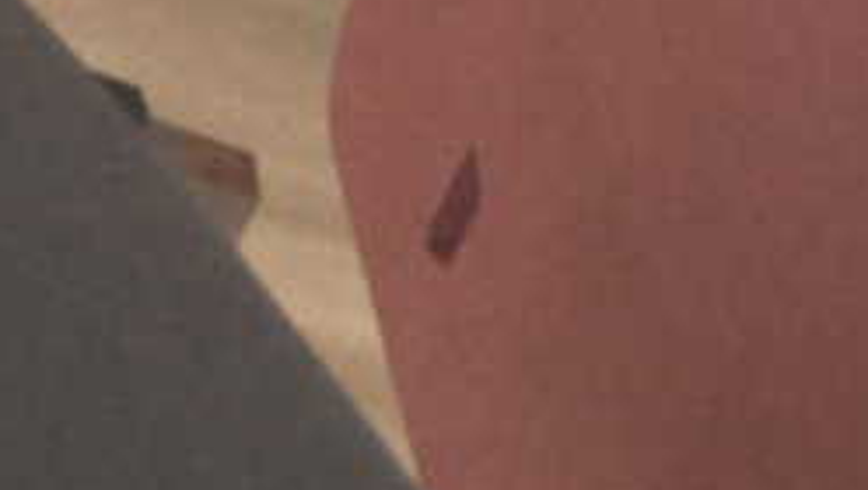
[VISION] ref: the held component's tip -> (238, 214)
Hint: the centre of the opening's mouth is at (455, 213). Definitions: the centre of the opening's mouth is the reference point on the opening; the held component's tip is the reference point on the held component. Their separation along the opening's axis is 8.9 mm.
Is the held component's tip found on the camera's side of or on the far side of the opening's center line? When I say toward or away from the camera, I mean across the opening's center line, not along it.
far side
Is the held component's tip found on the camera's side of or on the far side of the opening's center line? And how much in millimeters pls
1.6 mm to the far side
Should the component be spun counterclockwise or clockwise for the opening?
Clockwise
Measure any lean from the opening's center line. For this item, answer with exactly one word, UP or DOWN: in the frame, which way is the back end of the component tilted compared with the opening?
UP
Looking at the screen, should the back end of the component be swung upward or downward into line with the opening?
downward
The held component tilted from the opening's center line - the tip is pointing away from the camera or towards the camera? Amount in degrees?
4° away
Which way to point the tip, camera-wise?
Toward the camera.
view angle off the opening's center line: 69°
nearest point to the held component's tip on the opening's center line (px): (262, 162)
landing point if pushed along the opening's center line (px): (429, 264)
